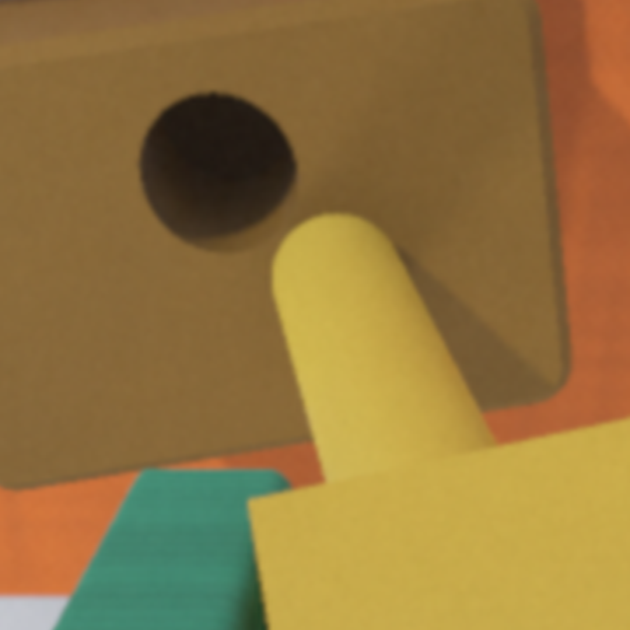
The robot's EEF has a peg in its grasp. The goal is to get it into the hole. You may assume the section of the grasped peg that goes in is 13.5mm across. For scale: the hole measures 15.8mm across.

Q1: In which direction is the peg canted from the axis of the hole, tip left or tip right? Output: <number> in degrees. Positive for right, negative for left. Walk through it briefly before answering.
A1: Tip at (337, 279)
50 mm back along its center line: (428, 510)
If it were straight, that would be at (366, 494)
The difference has a component of 63.5 px right
At about 13.54 px/mm, that's 63.5 / 13.54 = 4.7 mm
Its tail end leans asin(4.7 / 50) = 5° that way, so its tip points left
Answer: -5
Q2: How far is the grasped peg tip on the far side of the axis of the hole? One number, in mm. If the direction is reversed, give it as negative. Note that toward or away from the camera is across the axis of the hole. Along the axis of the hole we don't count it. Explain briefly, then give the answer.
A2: Tip at (337, 279), hole at (219, 175)
Gap along the axis ≈ 2.7 mm
Pushed straight in, it lands at (336, 271)
Its miss has a component of 91.5 px to the far side
Scale that way ≈ 9.77 px/mm
Offset = 91.5 / 9.77 = 9.4 mm
Answer: 9.4
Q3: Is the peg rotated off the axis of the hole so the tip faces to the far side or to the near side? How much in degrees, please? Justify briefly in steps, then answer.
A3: Tip at (337, 279)
50 mm back along its center line: (428, 510)
If it were straight, that would be at (366, 494)
The difference has a component of 17.4 px to the far side
At about 12.15 px/mm, that's 17.4 / 12.15 = 1.4 mm
Its tail end leans asin(1.4 / 50) = 2° that way, so its tip points to the near side
Answer: 2 degrees to the near side
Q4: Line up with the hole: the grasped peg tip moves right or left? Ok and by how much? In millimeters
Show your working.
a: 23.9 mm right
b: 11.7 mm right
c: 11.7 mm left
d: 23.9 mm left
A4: Tip at (337, 279), hole at (219, 175)
Gap along the axis ≈ 2.7 mm
Pushed straight in, it lands at (336, 271)
Its miss has a component of 114.7 px right
Scale that way ≈ 9.78 px/mm
Offset = 114.7 / 9.78 = 11.7 mm
Answer: c
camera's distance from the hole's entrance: 14.2 cm
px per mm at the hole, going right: 10.1
